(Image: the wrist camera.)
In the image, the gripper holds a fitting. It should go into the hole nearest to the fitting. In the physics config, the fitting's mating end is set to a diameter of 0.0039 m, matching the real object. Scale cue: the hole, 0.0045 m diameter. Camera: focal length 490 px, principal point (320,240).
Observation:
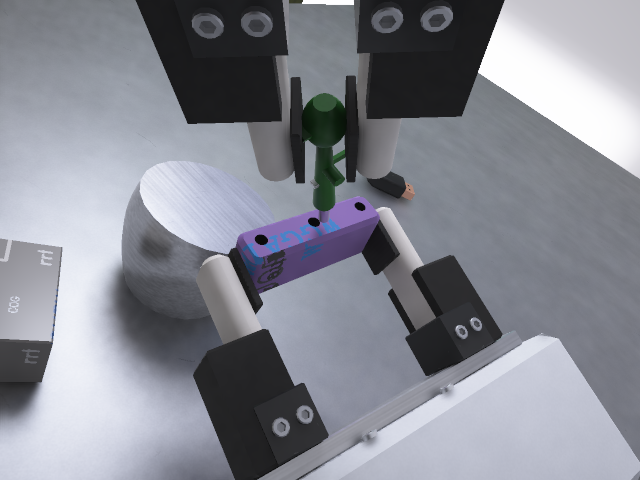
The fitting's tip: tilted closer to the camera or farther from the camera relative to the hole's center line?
Farther
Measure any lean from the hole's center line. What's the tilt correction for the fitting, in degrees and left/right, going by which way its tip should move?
10.7° left
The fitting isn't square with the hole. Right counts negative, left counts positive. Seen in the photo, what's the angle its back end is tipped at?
10.7°
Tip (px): (323,218)
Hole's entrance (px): (314,222)
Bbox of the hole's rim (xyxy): [308, 217, 320, 226]
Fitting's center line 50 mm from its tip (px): (324,126)
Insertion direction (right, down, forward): [-0.27, 0.62, 0.73]
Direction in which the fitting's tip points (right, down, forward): [0.00, 0.43, 0.90]
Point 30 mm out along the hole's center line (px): (339,158)
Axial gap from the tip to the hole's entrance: 3.2 mm
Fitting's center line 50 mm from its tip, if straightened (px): (374,98)
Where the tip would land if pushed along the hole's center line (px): (321,224)
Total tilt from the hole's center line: 21.7°
